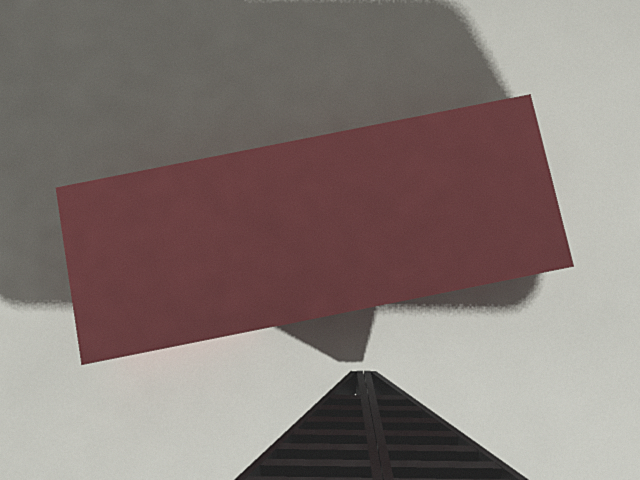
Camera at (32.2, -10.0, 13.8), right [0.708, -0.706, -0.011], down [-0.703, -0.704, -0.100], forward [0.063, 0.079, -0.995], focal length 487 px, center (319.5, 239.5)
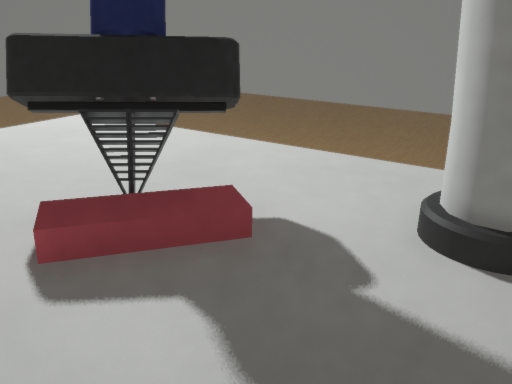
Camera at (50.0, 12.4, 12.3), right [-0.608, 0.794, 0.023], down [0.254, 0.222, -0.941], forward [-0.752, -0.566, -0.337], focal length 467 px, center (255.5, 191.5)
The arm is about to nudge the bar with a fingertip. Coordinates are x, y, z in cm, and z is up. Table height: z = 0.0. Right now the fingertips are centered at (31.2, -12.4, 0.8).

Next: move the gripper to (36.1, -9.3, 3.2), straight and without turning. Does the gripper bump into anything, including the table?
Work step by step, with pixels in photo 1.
Path of the gripper's tip: (363, 381) to (428, 140)
Height above the table: 0.8 cm to 3.2 cm
After 1.9 cm, a finger hits the bar at (368, 305).
Answer: Yes
